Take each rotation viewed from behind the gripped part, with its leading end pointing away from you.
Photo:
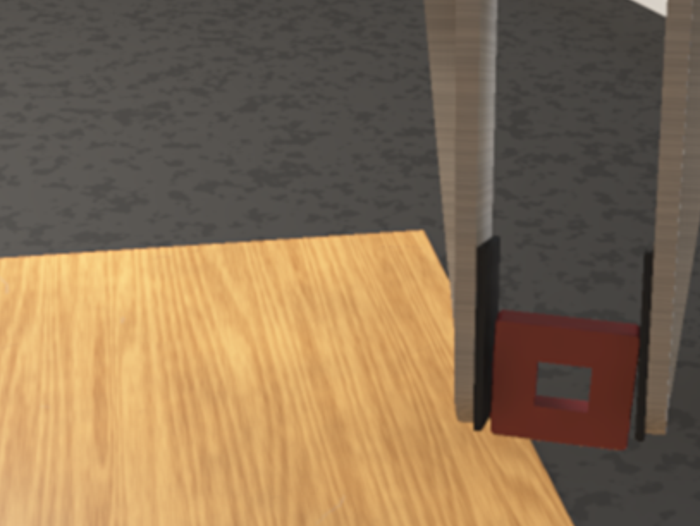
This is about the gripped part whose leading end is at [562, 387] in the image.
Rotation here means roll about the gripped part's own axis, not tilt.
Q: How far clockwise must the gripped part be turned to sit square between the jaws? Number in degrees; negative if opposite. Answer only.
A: 4
